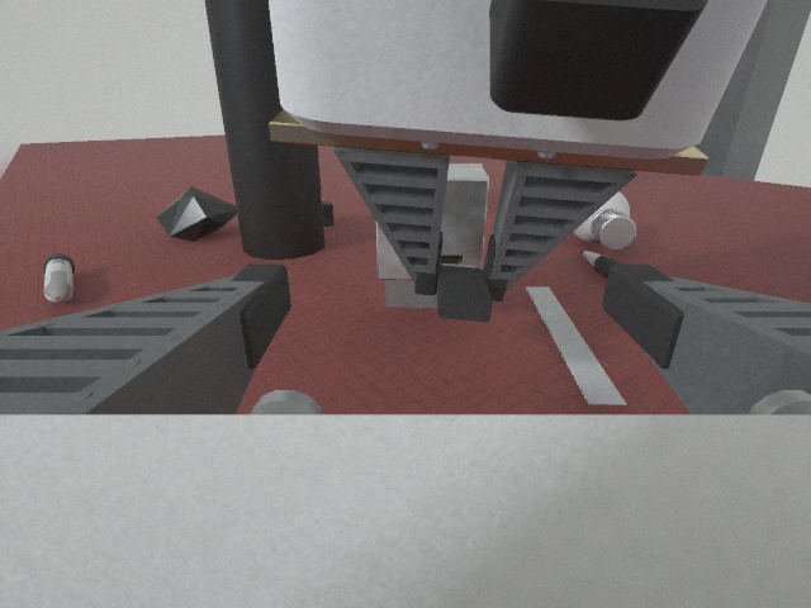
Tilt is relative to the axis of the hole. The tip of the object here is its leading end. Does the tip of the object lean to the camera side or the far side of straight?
It leans to the far side, by 3°.
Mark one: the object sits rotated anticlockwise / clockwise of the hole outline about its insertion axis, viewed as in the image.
clockwise
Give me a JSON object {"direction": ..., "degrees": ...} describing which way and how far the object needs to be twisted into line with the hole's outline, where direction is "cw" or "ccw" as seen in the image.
{"direction": "ccw", "degrees": 4}
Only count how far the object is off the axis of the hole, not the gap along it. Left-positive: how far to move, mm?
4.4 mm
